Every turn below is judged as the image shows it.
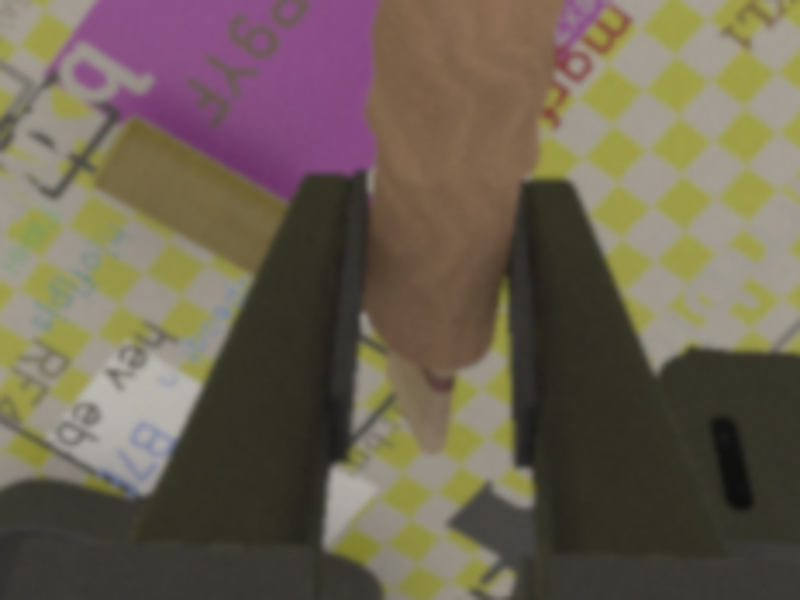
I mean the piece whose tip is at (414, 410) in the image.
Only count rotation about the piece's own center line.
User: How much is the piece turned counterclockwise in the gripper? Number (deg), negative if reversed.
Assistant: +21
